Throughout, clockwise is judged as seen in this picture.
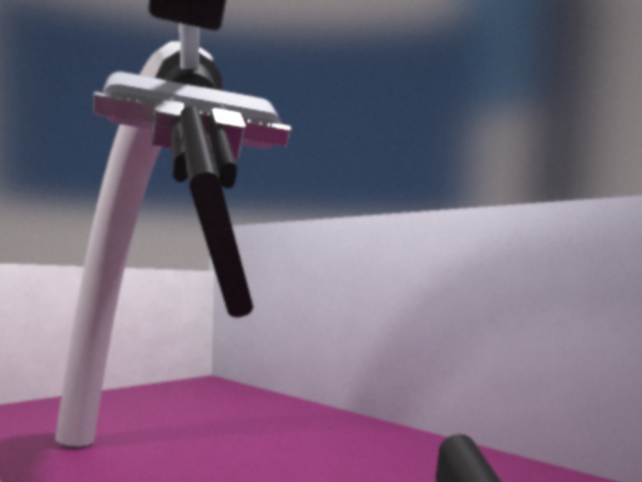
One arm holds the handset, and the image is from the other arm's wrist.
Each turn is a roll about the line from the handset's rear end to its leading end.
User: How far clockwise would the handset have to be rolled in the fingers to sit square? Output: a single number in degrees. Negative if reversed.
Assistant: 23.6
